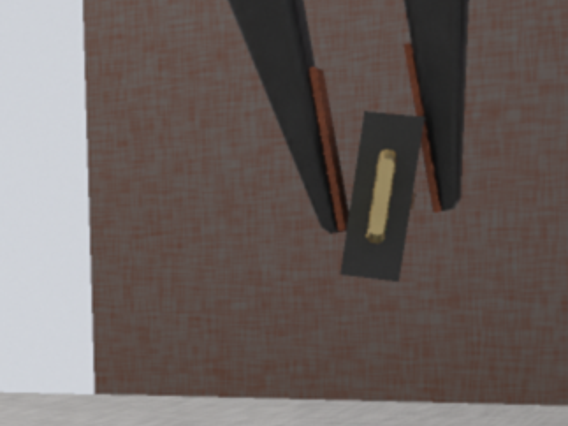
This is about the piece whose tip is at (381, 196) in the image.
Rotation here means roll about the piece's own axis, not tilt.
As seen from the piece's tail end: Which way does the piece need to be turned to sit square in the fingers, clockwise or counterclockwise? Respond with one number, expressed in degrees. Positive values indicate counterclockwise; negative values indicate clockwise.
-19
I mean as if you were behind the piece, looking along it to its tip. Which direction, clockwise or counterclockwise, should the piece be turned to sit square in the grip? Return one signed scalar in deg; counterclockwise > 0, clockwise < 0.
-19
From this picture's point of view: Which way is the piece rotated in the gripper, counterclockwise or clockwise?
clockwise
